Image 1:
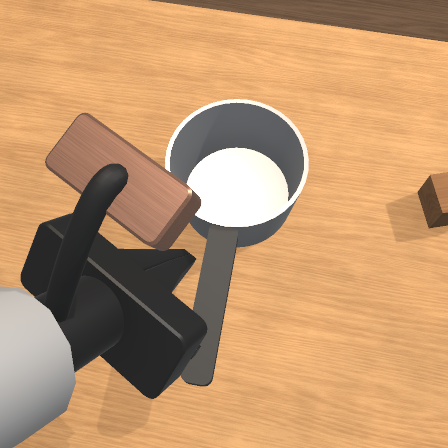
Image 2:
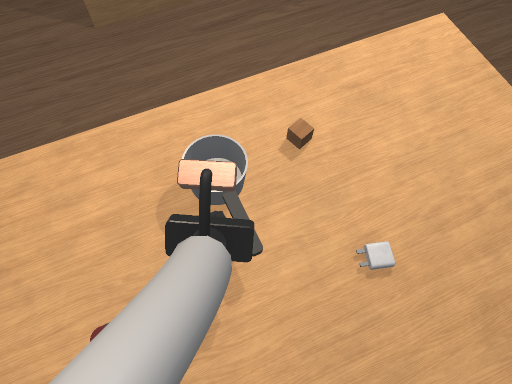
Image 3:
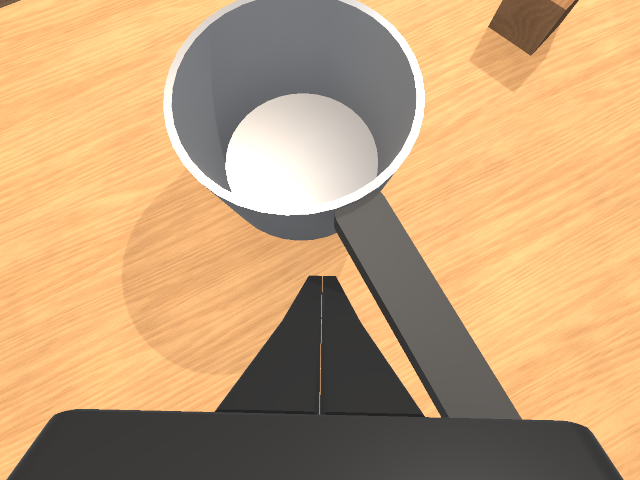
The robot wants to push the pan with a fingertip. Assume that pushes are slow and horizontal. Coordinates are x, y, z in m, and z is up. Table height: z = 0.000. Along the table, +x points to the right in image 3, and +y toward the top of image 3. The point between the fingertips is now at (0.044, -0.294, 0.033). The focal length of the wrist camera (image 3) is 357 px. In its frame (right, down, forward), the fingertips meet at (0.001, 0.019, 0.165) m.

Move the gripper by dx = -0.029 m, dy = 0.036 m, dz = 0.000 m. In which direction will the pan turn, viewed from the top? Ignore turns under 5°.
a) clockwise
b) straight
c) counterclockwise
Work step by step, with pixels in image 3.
The push goes from (322, 280) to (263, 207).
In image 3, it goes mostly up.
The center of mass is at (306, 150). Projected to the push's height, it's at (306, 145).
The push's line passes left of the center of mass.
Pushing up, left of the center of mass, turns it clockwise.
Answer: a
